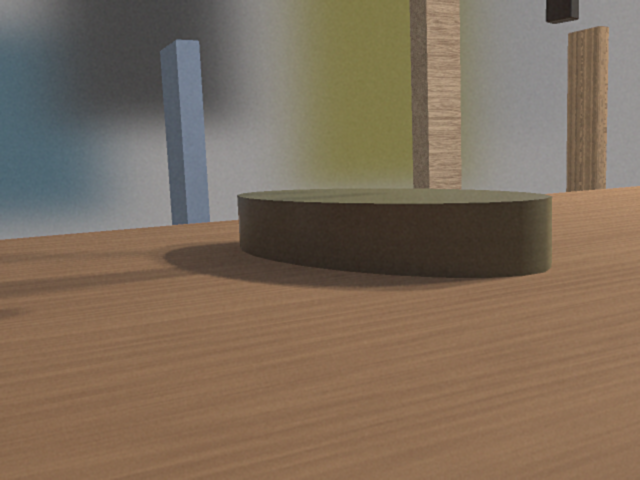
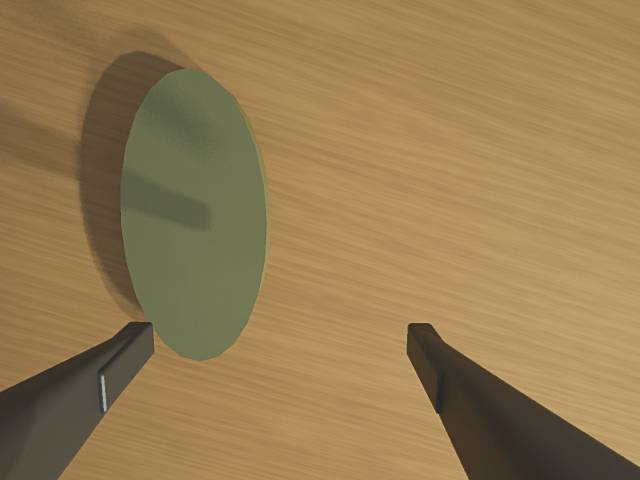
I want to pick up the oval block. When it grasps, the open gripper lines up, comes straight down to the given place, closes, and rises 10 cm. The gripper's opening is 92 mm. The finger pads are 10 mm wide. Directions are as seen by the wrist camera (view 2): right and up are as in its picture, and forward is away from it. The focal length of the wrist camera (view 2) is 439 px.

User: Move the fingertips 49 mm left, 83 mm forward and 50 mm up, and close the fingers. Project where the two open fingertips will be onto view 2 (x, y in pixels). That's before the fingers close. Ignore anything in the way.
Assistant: (121, 213) and (288, 215)

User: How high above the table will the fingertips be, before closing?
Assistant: 7 mm

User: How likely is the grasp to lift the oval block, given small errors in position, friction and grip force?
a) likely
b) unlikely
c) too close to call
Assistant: a
